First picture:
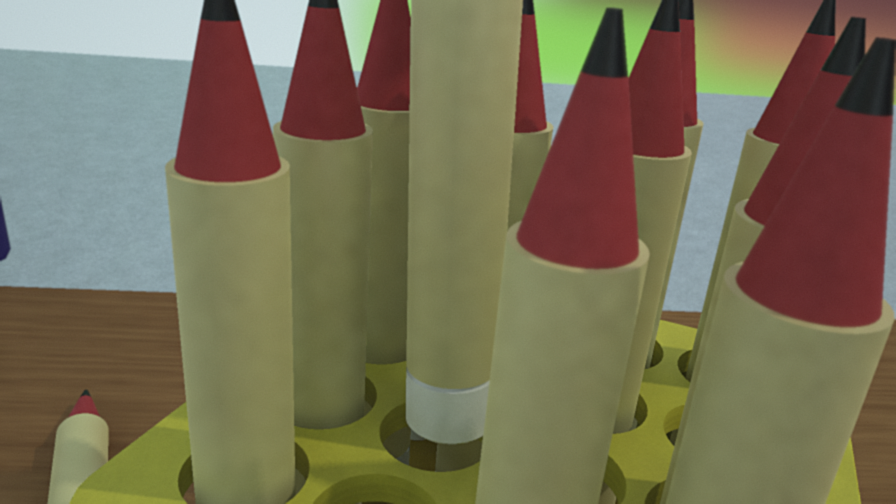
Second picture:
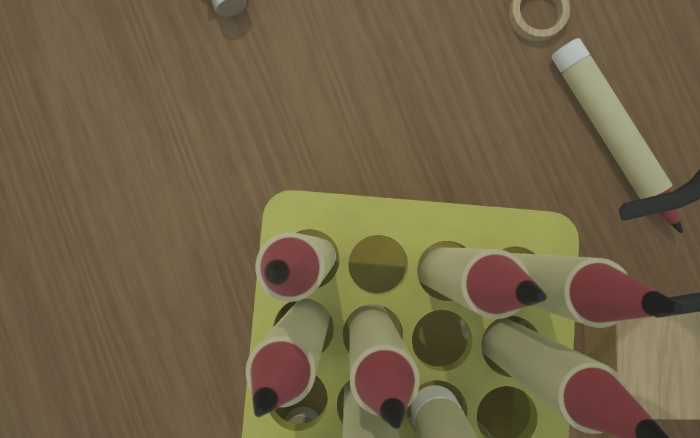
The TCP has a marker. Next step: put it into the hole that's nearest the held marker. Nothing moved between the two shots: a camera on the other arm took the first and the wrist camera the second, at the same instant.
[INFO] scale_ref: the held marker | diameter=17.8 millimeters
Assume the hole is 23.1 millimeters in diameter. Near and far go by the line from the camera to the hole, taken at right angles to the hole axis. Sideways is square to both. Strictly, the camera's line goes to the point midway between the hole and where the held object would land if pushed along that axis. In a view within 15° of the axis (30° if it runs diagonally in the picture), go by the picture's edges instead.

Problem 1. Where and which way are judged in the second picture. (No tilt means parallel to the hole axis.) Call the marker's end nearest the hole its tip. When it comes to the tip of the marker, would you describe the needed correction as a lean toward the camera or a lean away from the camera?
Away
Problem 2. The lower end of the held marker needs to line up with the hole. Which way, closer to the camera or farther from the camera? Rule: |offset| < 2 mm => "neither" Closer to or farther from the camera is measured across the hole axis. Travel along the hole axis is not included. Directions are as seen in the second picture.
Farther
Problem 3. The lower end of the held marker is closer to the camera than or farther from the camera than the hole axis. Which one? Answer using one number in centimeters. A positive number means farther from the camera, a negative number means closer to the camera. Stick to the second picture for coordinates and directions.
-0.26
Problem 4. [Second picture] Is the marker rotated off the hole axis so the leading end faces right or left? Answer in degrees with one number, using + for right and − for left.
3
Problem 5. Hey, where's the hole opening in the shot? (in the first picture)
(436, 432)
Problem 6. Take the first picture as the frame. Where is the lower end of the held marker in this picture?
(449, 419)
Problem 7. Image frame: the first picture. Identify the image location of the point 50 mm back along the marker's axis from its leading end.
(459, 179)
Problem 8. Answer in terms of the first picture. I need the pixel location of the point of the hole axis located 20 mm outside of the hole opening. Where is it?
(443, 347)
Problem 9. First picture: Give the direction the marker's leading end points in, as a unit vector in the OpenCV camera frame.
[-0.03, 0.93, 0.38]
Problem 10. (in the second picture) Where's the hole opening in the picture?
(437, 411)
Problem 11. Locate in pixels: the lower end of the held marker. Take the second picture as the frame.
(434, 408)
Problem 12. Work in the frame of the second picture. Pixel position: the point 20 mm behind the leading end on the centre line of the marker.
(444, 433)
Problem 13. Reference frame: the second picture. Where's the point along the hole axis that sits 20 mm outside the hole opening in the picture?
(448, 433)
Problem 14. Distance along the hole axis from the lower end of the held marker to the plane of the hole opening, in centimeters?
0.27 cm
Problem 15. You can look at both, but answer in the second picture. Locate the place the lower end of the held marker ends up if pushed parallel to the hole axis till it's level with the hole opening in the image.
(433, 405)
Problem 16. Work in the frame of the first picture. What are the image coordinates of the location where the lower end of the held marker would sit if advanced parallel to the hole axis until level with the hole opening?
(448, 430)
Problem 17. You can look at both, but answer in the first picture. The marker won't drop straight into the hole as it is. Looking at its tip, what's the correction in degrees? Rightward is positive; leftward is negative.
-2°
